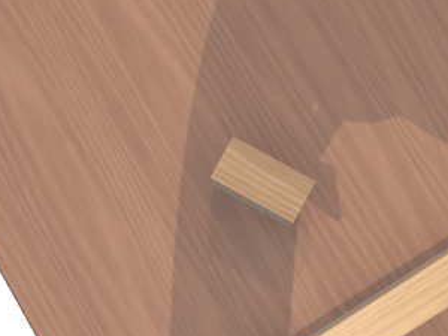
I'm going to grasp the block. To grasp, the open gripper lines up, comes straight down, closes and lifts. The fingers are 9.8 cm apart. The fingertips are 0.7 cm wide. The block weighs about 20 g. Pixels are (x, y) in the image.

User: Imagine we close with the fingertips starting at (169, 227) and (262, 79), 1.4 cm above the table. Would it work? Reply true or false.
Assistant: false
